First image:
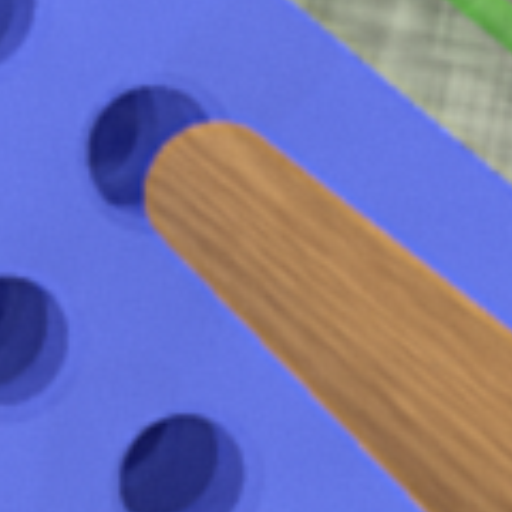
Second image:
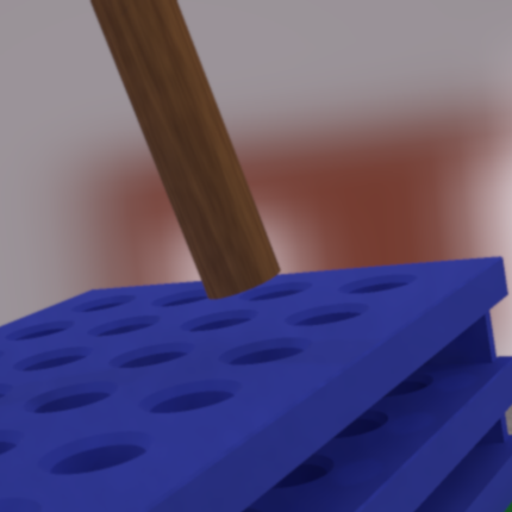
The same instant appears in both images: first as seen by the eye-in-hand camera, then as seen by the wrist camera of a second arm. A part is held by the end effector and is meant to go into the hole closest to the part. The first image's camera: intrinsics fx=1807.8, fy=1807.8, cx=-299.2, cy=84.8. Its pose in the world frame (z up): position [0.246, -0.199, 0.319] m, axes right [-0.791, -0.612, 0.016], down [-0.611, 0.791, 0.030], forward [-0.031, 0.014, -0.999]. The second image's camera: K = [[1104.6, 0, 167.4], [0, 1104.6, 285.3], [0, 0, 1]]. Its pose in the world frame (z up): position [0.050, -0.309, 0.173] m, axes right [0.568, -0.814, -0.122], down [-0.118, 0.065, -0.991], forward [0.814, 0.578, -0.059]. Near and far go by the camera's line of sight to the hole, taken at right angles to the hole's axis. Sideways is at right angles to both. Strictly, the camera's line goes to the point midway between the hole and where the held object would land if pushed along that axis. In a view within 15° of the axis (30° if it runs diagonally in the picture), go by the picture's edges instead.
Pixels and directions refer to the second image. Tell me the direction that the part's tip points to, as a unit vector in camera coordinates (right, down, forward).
[0.37, 0.91, 0.16]
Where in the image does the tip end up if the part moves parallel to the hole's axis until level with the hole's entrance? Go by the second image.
(257, 353)
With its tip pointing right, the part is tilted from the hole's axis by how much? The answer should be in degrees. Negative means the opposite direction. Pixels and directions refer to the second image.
11
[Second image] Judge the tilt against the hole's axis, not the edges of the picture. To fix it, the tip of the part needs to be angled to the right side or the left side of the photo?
It needs to be angled to the left side.
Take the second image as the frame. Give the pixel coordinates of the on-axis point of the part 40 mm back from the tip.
(150, 44)
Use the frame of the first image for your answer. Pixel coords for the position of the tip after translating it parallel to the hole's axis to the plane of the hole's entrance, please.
(164, 168)
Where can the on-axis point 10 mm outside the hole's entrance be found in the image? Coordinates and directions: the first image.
(197, 169)
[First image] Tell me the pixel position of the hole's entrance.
(156, 153)
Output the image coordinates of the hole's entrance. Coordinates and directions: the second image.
(265, 350)
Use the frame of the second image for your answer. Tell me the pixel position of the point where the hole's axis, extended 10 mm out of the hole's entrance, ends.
(254, 290)
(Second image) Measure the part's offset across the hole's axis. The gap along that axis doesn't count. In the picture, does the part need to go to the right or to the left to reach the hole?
It needs to go to the right.
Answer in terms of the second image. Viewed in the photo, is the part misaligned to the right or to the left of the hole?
Left
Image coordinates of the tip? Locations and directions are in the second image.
(244, 283)
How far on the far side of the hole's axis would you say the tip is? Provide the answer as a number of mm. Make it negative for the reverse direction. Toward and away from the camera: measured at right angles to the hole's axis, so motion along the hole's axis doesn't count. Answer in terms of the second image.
-0.9
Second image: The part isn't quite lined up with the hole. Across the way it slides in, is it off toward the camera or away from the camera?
toward
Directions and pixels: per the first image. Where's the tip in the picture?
(212, 188)
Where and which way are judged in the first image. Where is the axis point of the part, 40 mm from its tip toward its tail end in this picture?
(440, 394)
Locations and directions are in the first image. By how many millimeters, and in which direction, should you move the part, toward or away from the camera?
1.2 mm toward the camera
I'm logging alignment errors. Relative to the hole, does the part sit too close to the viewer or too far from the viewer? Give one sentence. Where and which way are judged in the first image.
It sits too far from the viewer.
